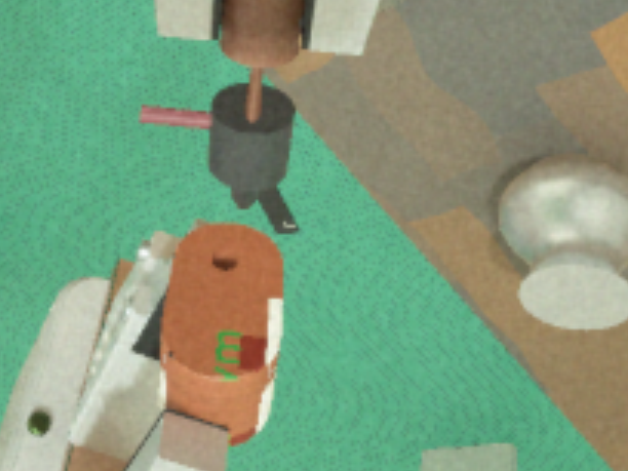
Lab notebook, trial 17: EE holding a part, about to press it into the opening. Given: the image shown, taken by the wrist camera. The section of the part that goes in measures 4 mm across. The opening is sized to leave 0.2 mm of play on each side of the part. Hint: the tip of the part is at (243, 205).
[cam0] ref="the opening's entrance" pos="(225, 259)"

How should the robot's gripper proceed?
Shift the part 2.0 mm left. Then push it straight in.
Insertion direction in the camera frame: [-0.07, 0.83, 0.55]
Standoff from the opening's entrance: 11.7 mm
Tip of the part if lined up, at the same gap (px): (230, 205)
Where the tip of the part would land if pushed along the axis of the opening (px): (238, 259)
